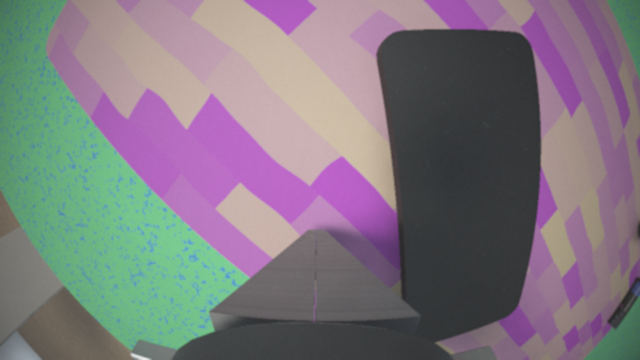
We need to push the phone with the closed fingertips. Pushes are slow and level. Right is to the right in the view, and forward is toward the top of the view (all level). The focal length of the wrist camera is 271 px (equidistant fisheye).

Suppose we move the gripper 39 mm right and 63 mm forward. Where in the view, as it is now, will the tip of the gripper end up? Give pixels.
(415, 97)

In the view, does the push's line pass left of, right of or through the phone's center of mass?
Left of it

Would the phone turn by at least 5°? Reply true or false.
true
